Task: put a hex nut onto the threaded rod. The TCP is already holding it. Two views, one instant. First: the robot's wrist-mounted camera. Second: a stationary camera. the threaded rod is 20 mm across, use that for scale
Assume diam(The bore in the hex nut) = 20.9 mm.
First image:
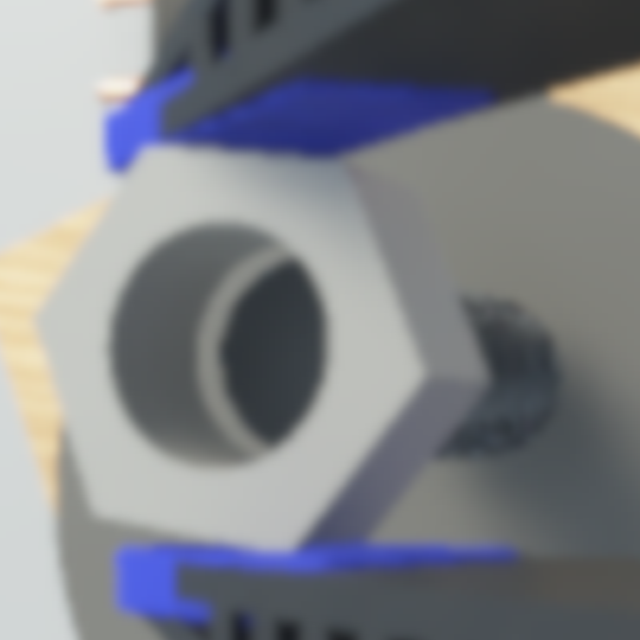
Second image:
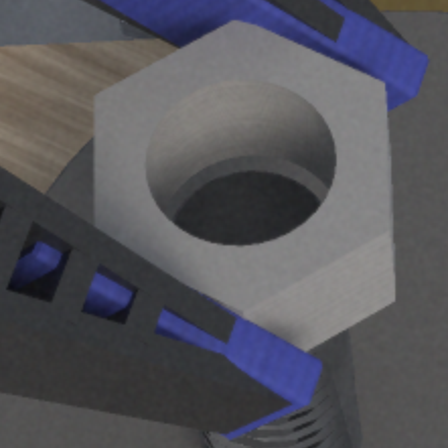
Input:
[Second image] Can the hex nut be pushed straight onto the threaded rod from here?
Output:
Yes. It's lined up and straight, so slide it straight on.
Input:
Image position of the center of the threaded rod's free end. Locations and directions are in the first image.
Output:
(308, 355)
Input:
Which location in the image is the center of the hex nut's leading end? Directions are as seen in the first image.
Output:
(298, 354)
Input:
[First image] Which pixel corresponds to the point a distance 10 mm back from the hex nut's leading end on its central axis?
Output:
(251, 349)
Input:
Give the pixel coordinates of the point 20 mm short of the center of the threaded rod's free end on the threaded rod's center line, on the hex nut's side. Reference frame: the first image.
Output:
(212, 344)
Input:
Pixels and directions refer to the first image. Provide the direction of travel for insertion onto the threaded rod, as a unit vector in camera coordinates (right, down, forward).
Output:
[0.49, 0.03, 0.87]
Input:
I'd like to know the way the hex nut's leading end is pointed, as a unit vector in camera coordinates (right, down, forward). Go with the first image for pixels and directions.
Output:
[0.50, 0.03, 0.87]
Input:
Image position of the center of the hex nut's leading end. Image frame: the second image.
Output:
(251, 235)
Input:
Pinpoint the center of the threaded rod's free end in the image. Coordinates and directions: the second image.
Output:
(250, 242)
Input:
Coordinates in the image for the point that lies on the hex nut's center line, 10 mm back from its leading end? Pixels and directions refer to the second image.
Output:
(245, 192)
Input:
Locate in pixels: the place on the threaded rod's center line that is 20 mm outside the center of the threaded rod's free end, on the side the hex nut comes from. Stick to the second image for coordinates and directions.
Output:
(236, 155)
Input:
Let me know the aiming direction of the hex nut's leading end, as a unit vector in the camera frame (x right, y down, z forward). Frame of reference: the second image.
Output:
[-0.02, 0.47, 0.88]
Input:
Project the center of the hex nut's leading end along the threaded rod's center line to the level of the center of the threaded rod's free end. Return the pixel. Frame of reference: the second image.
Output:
(252, 243)
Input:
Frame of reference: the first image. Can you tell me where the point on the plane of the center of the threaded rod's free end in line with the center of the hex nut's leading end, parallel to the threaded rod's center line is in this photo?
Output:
(305, 355)
